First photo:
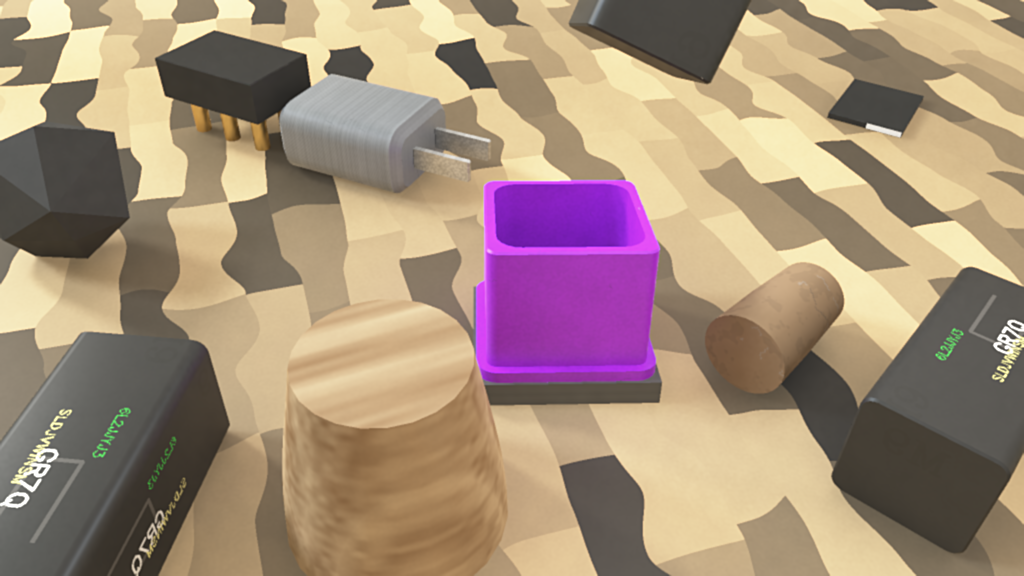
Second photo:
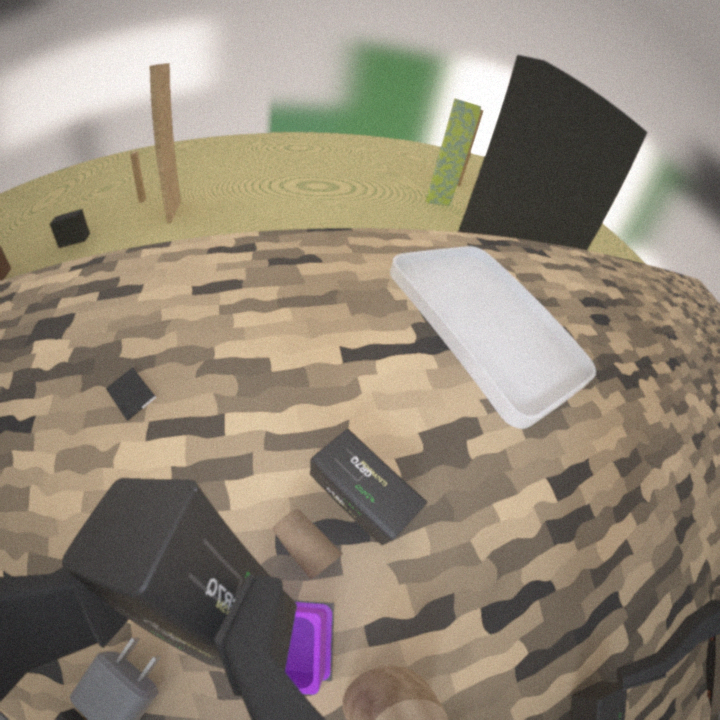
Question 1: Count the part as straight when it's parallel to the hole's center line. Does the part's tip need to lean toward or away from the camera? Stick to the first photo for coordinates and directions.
It needs to lean away from the camera.

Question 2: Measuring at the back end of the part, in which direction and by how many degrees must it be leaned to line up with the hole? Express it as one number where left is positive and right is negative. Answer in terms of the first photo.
+22°

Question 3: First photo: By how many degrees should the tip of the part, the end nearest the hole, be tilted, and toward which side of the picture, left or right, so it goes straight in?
22° to the right

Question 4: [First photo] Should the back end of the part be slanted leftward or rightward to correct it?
It should be slanted leftward.

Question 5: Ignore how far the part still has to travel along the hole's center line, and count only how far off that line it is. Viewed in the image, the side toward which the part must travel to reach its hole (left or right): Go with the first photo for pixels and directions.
Left

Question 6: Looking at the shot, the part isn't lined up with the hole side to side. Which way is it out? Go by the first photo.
Right
